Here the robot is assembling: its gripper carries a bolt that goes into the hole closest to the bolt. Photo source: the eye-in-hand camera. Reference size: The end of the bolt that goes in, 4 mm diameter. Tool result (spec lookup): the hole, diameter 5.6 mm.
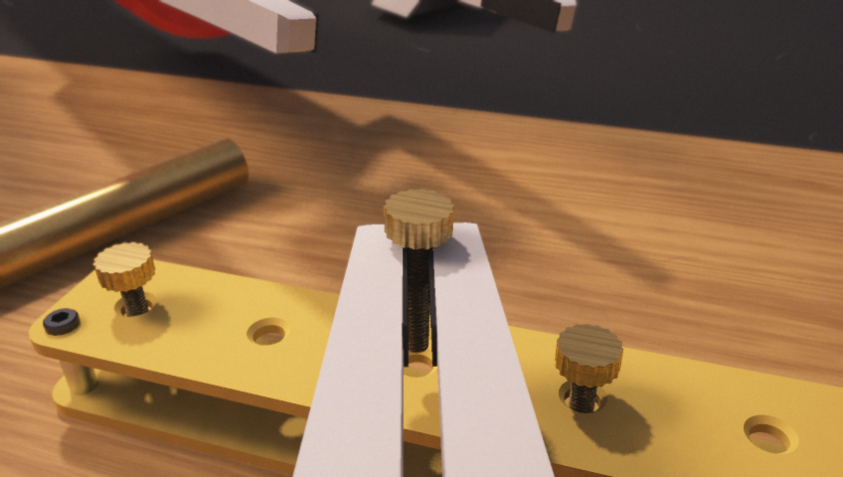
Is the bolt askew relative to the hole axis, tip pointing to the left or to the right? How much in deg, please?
2° left
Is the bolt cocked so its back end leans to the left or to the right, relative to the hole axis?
Right
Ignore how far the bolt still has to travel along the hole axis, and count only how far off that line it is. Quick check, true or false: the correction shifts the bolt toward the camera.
False
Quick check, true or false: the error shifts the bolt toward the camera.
True
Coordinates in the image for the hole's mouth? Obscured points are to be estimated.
[416, 361]
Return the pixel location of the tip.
[416, 345]
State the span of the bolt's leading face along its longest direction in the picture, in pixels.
25
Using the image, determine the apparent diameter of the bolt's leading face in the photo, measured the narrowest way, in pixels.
16
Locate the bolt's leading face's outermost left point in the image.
[403, 345]
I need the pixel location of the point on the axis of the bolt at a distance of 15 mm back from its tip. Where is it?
[417, 265]
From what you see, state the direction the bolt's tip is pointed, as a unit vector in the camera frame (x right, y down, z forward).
[-0.02, 0.85, 0.53]
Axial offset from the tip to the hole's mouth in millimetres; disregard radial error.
7 mm
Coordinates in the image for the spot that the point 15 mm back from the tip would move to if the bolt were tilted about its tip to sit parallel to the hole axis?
[414, 265]
